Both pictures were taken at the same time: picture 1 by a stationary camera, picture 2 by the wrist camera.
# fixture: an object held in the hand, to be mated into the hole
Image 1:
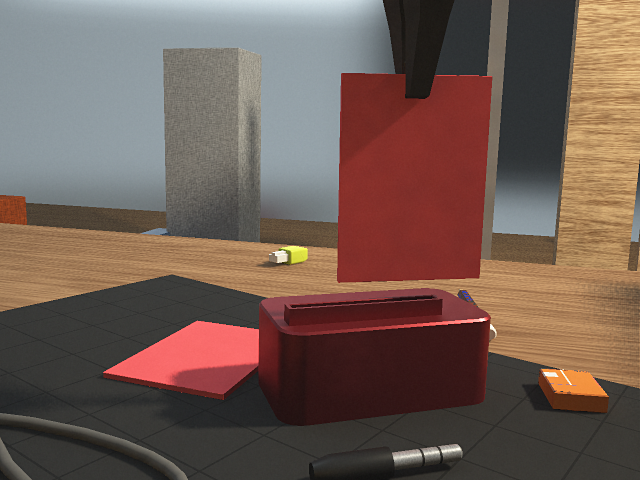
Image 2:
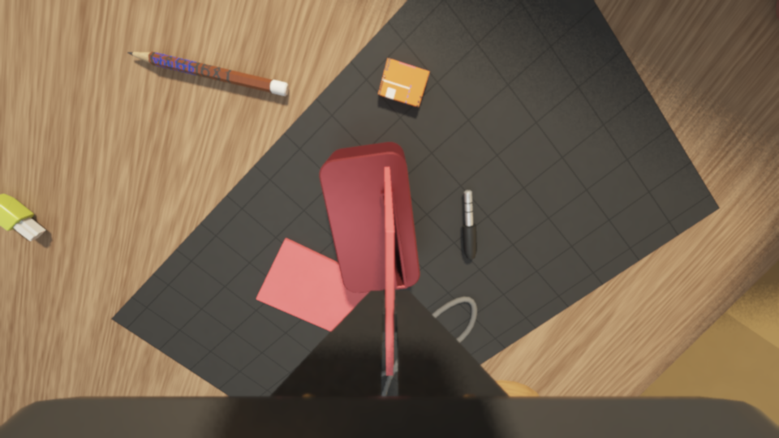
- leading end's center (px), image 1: (409,279)
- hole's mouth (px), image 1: (365,301)
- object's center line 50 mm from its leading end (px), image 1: (413,174)
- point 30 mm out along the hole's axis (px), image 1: (367,237)
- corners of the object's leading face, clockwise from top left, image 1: (336,281), (476,276), (479,278), (338,282)
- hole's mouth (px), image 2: (394,243)
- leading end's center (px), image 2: (387,218)
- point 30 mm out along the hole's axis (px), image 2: (395,265)
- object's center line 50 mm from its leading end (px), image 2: (388,256)
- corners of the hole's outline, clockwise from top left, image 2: (383,196), (391,195), (404,286), (397,286)
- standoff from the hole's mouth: 9 mm
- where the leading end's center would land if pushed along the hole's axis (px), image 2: (387,214)
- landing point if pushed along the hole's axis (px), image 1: (408,297)

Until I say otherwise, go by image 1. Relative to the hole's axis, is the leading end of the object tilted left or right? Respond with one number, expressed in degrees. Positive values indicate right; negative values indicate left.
0

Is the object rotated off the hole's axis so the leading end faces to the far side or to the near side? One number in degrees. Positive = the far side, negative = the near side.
+1

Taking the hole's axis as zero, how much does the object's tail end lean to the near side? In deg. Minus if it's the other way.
+1

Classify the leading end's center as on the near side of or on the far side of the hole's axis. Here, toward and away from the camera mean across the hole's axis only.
far side

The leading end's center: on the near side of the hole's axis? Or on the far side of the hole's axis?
far side

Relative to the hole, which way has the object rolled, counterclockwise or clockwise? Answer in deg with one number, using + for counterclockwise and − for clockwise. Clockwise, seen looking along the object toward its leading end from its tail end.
-8

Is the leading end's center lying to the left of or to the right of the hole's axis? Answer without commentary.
right

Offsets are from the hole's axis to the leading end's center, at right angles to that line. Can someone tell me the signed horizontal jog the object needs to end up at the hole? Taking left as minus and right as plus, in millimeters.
-20 mm

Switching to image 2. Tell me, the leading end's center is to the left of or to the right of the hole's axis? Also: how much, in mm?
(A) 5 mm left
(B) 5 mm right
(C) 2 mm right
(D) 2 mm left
A

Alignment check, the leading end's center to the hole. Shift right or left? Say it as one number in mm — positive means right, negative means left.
+5
